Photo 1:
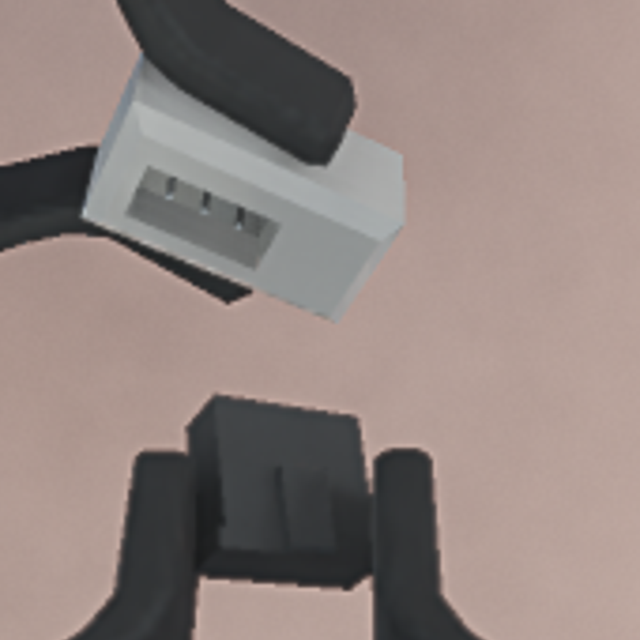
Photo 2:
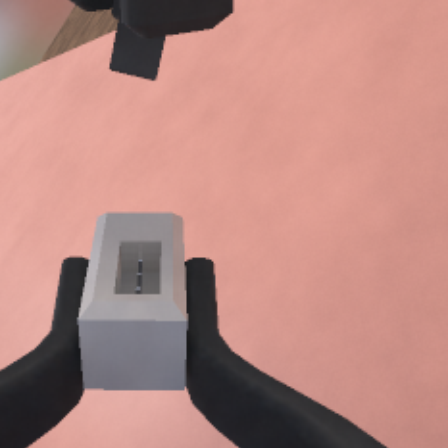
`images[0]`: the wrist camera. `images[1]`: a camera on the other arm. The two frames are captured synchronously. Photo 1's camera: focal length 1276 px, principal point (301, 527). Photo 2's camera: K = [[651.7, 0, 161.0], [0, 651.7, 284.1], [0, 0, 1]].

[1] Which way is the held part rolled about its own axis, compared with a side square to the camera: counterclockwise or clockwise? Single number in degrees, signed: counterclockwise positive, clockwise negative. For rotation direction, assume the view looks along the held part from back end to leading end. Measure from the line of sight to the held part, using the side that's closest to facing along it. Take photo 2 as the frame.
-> -1
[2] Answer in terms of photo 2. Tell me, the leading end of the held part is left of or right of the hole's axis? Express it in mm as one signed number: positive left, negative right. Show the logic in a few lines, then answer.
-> Leading end at (133, 75), hole at (139, 266)
Gap along the axis ≈ 27.8 mm
Pushed straight in, it lands at (136, 236)
Its miss has a component of 1.7 px left
Scale that way ≈ 5.98 px/mm
Offset = 1.7 / 5.98 = 0.3 mm
=> 0.3
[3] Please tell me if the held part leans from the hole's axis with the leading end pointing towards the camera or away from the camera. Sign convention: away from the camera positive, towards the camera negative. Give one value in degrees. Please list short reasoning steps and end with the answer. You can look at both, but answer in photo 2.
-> If it were straight, the held part would be seen about 74° from end-on
It's seen about 89° from end-on
Its back end leans 89 - 74 = 15° away from the camera, so its leading end points towards the camera
=> -15
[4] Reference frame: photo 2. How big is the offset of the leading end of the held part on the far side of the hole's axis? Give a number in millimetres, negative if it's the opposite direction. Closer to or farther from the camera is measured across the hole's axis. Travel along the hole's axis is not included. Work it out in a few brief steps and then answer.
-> Photo 2: leading end at (133, 75), hole at (139, 266)
Photo 1: leading end at (272, 419), hole at (203, 219)
Let g be the gap along the axis, d the offset away from photo 2's camera, and s the offset to the right in photo 2
s ≈ -0.3 mm
In photo 2 it looks 28.6 mm out along the axis: 0.85 g + 0.53 d = 28.6
In photo 1 it looks 9.3 mm across the axis (right is positive): 0.97 d - 0.24 s = 9.3
Solving: g = 27.7 mm, d = 9.5 mm
=> 9.5
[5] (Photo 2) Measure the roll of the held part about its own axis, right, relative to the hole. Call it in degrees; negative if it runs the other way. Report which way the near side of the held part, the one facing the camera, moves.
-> 0
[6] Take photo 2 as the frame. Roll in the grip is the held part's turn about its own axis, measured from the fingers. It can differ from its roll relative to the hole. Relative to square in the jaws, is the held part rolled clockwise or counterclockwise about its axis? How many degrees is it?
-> Clockwise, 29 degrees
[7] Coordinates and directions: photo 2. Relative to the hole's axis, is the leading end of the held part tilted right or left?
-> Left
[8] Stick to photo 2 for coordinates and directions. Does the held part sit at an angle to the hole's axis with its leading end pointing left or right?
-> Left
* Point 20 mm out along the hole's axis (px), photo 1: (186, 337)
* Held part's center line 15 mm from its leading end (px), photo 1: (288, 562)
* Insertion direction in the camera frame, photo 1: [0.03, -0.74, 0.67]
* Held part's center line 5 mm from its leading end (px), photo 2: (140, 40)
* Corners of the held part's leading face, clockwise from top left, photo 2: (108, 70), (114, 69), (155, 79), (156, 81)
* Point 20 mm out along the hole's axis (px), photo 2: (137, 148)
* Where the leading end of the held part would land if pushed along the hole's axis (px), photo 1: (283, 248)
